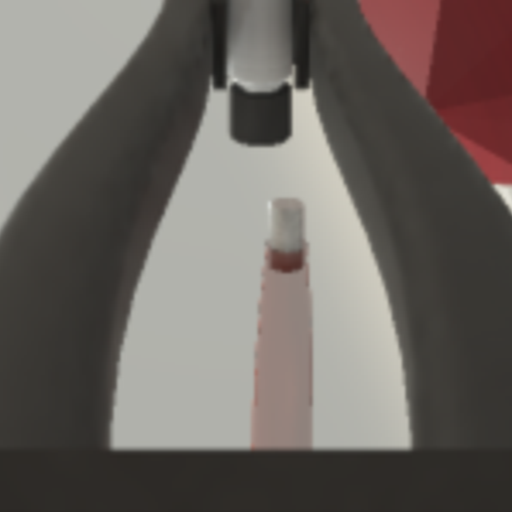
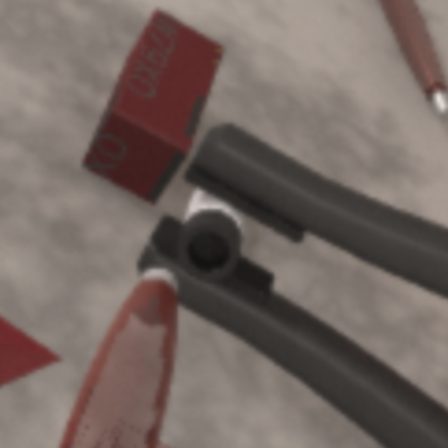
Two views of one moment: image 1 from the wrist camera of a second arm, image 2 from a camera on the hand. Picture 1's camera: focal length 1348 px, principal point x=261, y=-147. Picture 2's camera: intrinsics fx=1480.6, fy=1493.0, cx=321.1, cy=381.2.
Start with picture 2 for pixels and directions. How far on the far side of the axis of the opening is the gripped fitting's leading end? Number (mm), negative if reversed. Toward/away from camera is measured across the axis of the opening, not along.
3
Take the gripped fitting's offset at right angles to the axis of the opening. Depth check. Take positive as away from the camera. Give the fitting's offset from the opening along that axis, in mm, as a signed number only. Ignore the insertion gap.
+3
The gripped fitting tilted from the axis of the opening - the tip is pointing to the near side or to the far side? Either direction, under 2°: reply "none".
none
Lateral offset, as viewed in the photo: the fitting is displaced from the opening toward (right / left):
Left
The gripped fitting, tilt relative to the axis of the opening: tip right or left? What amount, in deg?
0°
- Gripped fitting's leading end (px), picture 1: x=287, y=203
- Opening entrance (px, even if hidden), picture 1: x=260, y=136
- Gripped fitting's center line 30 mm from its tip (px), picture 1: x=283, y=406
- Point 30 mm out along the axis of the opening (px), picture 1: x=260, y=347
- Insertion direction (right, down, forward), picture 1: [0.00, -0.99, -0.15]
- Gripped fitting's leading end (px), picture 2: x=158, y=285
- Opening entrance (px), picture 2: x=208, y=252
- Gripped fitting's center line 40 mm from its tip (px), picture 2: x=123, y=400
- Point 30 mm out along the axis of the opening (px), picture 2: x=190, y=326
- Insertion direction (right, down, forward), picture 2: [0.00, -0.36, 0.93]
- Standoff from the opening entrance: 11 mm
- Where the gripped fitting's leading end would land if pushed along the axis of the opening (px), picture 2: x=167, y=260
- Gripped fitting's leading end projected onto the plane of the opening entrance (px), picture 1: x=287, y=126
